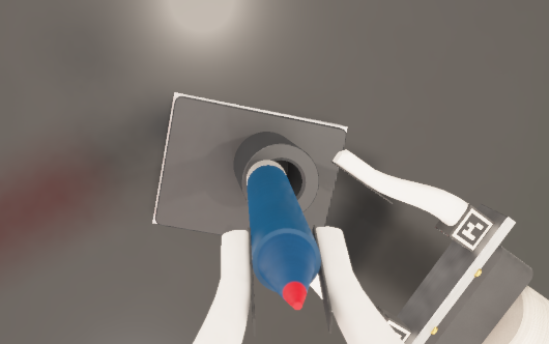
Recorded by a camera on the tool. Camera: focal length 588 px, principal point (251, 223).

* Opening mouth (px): (280, 182)
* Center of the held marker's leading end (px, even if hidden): (266, 179)
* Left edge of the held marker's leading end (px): (248, 179)
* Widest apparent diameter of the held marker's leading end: 35 px
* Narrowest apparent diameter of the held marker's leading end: 34 px
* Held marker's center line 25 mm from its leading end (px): (269, 191)
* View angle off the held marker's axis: 11.1°
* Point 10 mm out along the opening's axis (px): (284, 187)
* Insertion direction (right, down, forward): [-0.10, -0.25, 0.96]
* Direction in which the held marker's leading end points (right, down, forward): [-0.02, -0.26, 0.97]
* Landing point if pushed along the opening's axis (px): (264, 177)
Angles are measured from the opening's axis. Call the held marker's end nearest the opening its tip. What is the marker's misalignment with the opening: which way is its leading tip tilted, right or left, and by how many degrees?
Right, 4.6 degrees
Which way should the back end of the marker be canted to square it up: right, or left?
It should be canted right.
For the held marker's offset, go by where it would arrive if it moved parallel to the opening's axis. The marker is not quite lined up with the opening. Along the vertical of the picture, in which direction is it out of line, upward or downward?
Upward
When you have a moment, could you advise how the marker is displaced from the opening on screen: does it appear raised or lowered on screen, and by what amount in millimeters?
Raised, 3 mm
